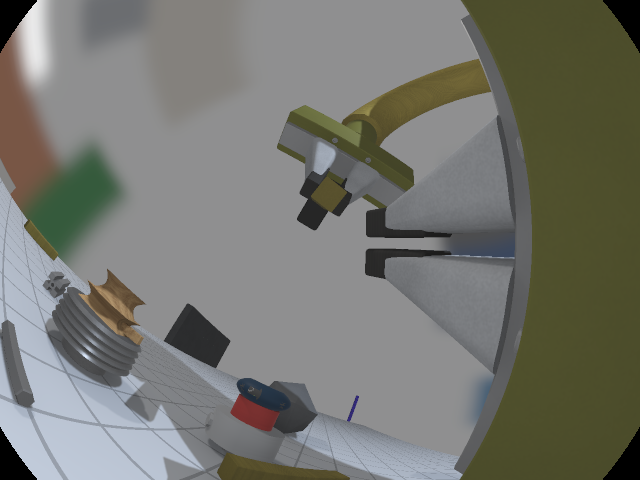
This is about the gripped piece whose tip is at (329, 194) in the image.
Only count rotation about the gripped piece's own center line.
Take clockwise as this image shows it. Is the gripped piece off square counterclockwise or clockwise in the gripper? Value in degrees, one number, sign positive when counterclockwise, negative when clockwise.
-8
